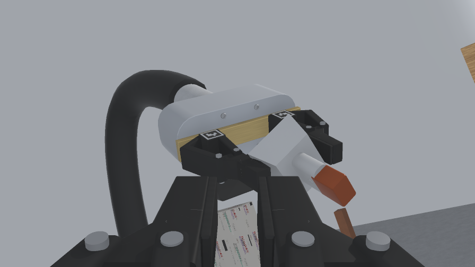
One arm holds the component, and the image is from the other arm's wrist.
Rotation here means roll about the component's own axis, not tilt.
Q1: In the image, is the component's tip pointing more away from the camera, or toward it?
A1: toward
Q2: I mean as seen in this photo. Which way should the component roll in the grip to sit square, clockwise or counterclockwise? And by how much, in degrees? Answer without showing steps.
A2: clockwise, 31°
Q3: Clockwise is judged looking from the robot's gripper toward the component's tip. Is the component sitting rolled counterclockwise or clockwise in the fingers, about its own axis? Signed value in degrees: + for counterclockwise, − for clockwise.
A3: -31
